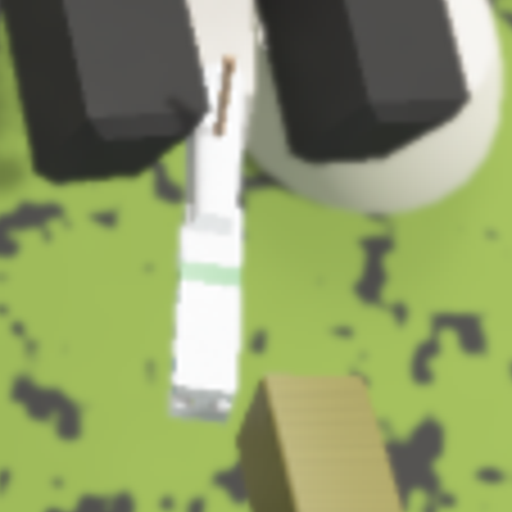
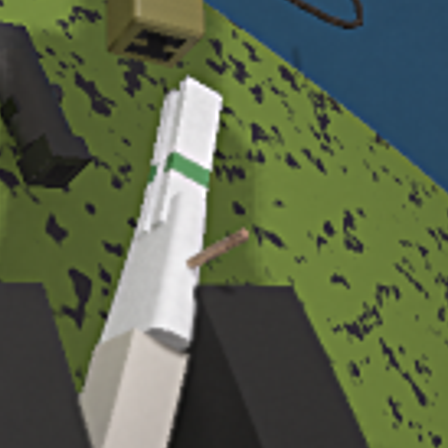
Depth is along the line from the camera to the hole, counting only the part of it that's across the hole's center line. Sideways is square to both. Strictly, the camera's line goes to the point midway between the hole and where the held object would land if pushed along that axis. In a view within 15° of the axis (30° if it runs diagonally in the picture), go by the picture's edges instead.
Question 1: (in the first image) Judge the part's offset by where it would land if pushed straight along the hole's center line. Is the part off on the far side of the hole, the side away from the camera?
Yes
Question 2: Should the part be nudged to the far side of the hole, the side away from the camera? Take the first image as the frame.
No
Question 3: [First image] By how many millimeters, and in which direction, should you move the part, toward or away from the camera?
0.7 mm toward the camera
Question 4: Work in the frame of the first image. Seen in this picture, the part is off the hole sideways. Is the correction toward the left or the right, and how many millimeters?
Toward the right, 7.1 mm
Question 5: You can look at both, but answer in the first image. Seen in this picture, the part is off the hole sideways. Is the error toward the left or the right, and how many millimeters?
Toward the left, 7.1 mm
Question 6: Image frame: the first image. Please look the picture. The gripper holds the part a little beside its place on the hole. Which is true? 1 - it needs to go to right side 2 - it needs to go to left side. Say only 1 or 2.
1
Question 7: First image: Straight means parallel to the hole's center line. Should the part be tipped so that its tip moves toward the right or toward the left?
Its tip should move toward the right.
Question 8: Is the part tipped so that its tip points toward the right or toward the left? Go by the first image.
Its tip points toward the left.
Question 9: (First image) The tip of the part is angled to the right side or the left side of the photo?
It is angled to the left side.
